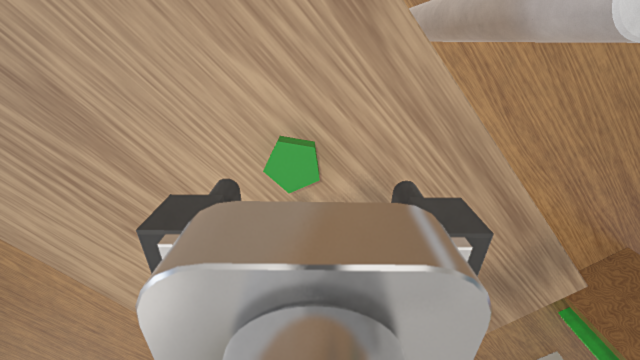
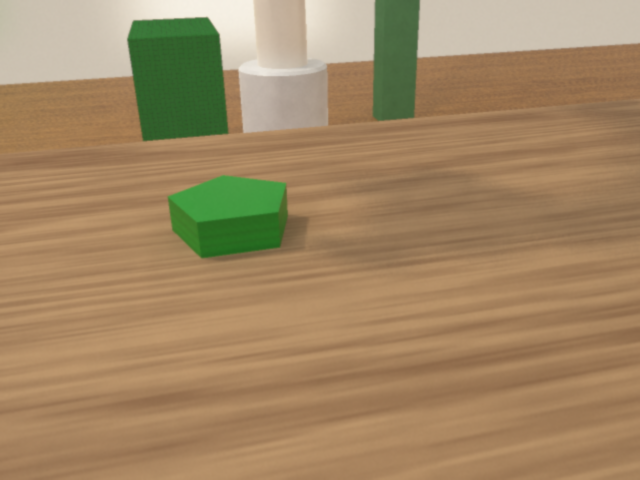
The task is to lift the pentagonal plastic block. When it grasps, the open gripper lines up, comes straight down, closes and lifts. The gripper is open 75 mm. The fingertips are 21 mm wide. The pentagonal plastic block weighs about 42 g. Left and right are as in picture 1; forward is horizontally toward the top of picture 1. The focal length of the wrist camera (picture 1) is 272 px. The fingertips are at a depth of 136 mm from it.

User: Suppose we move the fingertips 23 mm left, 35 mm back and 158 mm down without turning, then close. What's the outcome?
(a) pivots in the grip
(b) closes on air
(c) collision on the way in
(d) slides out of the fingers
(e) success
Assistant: e

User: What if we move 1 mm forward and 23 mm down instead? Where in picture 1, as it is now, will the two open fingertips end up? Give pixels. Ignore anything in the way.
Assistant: [251, 174] and [381, 176]

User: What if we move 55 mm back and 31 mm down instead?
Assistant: [263, 243] and [371, 244]

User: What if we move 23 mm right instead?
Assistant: [287, 196] and [437, 198]

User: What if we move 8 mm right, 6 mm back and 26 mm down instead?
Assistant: [267, 183] and [393, 184]

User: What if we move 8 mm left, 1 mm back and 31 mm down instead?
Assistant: [240, 173] and [365, 174]

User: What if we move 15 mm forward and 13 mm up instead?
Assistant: [229, 181] and [402, 183]

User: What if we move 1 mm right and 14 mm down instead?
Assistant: [249, 183] and [386, 185]

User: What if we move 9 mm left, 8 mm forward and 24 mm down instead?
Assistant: [234, 163] and [366, 165]
